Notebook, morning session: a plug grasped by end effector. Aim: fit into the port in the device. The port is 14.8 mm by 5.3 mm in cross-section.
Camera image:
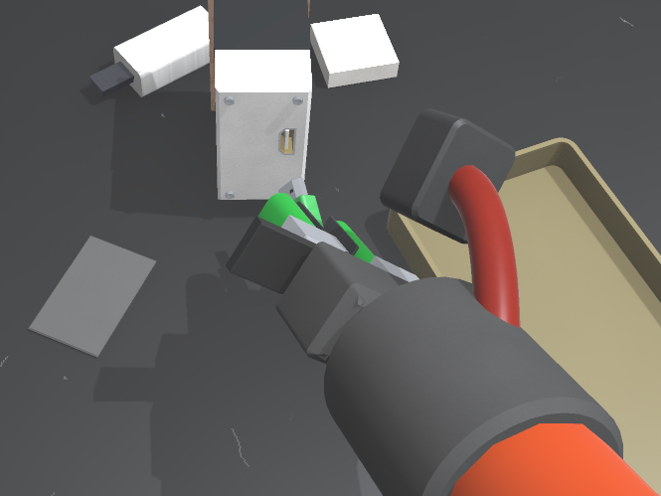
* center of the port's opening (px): (287, 141)
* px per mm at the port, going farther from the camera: 1.6
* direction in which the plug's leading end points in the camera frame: [-0.24, -0.93, 0.27]
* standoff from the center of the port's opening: 21.1 mm
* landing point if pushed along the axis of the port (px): (287, 145)
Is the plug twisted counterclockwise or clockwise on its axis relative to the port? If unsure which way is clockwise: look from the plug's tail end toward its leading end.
clockwise
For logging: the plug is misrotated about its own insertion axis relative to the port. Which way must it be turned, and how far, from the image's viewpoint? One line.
counterclockwise 30.4 degrees
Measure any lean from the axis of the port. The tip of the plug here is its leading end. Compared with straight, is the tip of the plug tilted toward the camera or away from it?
The tip is tilted 16.5° toward the camera.
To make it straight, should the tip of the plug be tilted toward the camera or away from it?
The tip should be tilted 16.5° away from the camera.
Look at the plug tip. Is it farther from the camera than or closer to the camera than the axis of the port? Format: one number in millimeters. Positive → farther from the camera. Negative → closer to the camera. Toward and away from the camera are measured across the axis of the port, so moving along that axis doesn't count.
2.4
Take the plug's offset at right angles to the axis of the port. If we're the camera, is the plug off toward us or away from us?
away from us
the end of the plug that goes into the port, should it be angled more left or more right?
right
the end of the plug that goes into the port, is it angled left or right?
left
